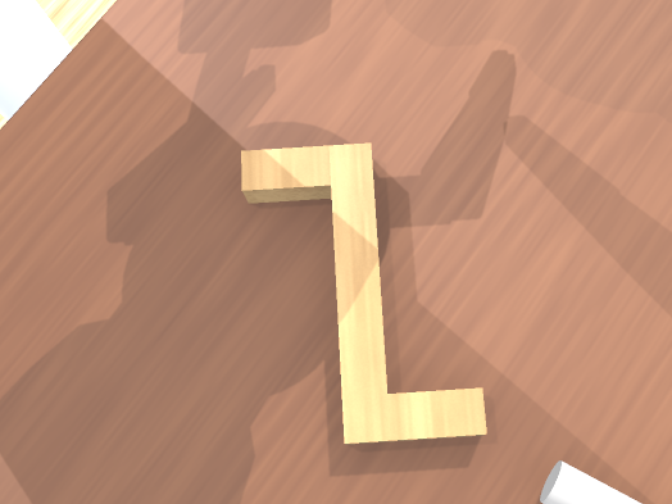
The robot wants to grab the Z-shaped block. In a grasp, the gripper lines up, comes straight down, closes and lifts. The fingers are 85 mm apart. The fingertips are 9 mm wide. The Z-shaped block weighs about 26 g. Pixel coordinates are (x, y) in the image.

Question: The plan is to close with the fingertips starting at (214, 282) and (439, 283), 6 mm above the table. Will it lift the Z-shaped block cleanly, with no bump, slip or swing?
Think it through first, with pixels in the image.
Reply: Way in: clear.
The fingers overlap it by 8 mm from their tips.
Width at the pads: 16 mm
Once gripped, the pads press on it head-on.
Weight: about 26 g
Center of mass: (359, 290), 3 mm horizontally from the middle of where it's gripped
The pads can hold that.
Answer: Yes
